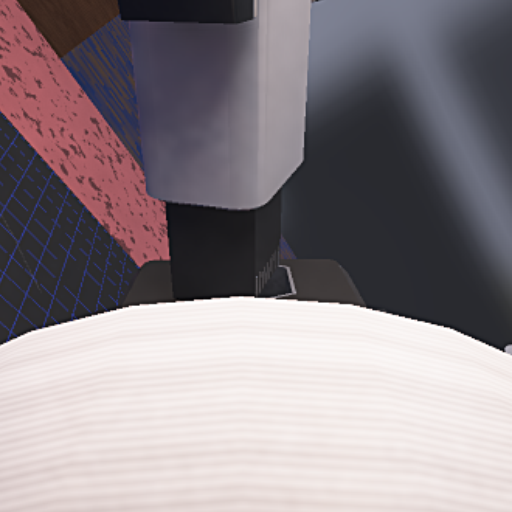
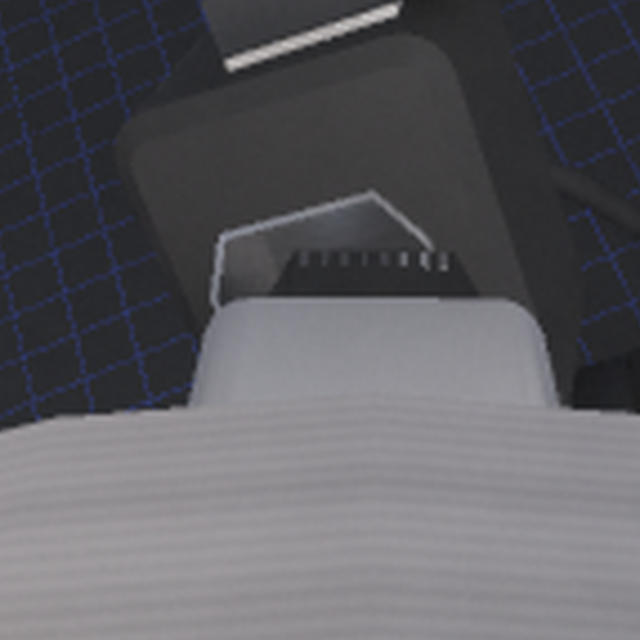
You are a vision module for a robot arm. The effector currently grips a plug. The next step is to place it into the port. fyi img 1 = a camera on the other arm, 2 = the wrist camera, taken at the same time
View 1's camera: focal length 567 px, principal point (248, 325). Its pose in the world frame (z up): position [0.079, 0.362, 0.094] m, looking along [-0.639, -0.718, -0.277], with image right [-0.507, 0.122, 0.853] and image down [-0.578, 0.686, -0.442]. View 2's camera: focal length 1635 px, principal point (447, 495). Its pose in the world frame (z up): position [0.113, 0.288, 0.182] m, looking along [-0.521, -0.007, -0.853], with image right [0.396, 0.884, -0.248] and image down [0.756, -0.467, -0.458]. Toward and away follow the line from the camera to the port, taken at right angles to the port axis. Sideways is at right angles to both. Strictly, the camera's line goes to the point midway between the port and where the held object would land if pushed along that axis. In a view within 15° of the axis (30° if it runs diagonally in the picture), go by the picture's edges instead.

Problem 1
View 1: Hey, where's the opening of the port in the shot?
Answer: (252, 279)

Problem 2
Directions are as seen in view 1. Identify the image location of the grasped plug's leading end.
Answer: (232, 277)

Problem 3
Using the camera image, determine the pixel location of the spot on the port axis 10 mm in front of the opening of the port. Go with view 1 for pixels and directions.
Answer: (252, 222)

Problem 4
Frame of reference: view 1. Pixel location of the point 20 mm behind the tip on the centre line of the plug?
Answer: (229, 156)

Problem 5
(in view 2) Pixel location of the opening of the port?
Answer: (324, 284)

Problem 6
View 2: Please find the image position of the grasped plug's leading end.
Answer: (374, 317)

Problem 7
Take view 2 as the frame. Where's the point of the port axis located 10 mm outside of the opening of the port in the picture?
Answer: (300, 334)

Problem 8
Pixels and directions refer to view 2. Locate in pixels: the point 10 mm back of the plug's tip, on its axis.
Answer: (374, 365)

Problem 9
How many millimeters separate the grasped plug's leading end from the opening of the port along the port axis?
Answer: 2 mm

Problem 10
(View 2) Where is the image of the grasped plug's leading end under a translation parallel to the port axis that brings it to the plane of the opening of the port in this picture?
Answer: (377, 309)

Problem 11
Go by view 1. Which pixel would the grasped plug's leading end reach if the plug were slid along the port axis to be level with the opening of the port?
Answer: (232, 287)

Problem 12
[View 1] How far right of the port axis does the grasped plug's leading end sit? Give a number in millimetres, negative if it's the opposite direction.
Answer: -3

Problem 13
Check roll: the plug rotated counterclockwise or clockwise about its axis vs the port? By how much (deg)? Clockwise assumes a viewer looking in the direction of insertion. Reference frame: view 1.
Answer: 20° clockwise

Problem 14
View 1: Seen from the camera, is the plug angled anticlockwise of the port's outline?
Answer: No

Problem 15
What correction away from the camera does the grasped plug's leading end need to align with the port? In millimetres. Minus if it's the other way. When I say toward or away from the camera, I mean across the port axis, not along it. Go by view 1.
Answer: +4

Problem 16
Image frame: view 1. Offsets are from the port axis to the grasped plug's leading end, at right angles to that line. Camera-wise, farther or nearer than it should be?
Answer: Nearer

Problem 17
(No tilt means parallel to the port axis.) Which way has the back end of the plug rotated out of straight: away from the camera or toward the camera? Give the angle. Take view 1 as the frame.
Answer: Toward the camera, 10°

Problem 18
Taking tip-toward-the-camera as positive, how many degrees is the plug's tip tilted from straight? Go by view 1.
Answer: -10 degrees
